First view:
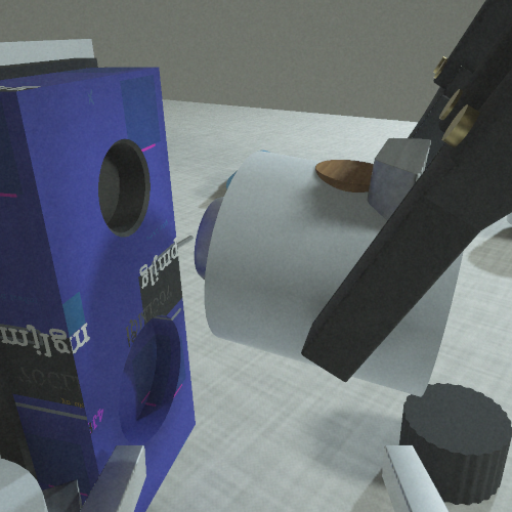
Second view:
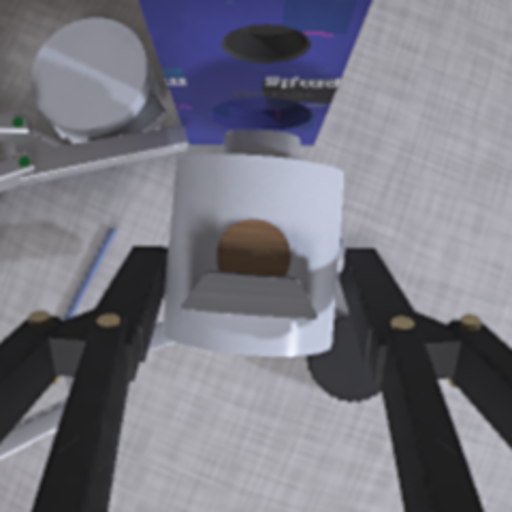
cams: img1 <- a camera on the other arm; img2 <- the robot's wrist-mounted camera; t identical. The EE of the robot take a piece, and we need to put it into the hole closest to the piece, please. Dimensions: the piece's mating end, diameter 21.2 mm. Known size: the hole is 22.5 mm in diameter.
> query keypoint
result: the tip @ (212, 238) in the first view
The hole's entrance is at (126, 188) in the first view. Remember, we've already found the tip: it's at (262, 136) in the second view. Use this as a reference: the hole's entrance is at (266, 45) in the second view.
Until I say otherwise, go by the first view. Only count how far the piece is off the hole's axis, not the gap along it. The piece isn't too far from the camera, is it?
Yes, it is.
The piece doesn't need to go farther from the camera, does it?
No, it doesn't.
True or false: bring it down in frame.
False
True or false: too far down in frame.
True
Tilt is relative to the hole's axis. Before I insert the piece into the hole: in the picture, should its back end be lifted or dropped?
Lifted
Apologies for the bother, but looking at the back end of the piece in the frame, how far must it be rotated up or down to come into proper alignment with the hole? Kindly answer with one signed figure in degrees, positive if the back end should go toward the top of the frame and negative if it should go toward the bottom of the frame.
+7°
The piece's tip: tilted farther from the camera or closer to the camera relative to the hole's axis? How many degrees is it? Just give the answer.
1° farther
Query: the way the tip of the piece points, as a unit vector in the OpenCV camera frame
[-0.94, -0.22, 0.27]
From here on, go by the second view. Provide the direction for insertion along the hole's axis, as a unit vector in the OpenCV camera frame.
[0.01, -0.97, 0.23]
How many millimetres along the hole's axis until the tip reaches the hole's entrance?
22.6 mm
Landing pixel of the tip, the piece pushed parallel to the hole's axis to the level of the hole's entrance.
(262, 61)
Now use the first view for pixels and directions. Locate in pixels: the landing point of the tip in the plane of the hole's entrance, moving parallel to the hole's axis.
(131, 230)
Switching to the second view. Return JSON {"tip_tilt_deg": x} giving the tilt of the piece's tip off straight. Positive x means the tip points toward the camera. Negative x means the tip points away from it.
{"tip_tilt_deg": 6}
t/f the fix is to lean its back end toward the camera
true
